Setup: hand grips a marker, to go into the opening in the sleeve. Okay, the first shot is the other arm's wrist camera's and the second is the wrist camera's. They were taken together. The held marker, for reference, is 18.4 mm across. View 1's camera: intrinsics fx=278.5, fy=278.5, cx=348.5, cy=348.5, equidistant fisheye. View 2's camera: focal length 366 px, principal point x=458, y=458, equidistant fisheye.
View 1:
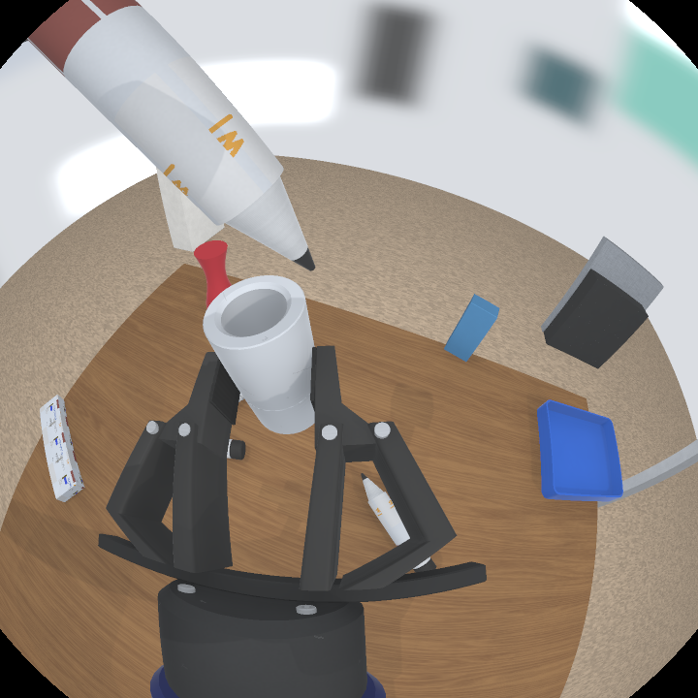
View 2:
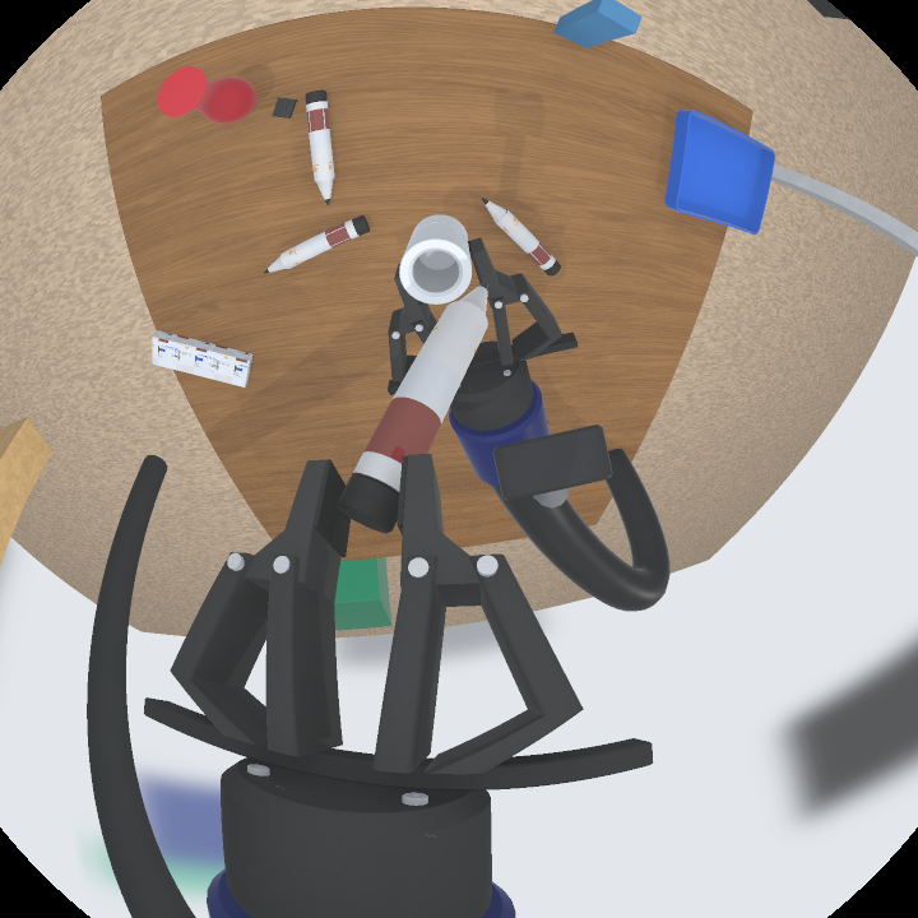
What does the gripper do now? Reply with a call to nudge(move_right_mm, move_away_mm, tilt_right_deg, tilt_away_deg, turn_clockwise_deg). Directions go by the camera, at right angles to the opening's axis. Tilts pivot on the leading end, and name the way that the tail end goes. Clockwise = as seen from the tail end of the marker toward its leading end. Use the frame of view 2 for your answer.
nudge(-23.1, 0.2, 22, -15, 0)
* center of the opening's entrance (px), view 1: x=251, y=306
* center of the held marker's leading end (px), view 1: x=312, y=268
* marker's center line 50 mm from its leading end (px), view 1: x=172, y=112
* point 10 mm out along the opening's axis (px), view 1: x=243, y=282
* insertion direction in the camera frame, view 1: [0.03, 0.64, 0.77]
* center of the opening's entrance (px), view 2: x=435, y=273
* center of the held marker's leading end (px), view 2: x=486, y=283
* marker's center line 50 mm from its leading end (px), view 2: x=443, y=361
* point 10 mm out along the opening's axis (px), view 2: x=434, y=280
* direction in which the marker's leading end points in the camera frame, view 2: [0.36, -0.85, 0.39]
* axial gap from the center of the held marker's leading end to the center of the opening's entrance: 16.6 mm
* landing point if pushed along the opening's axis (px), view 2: x=483, y=270
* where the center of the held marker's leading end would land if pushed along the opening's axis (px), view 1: x=319, y=315
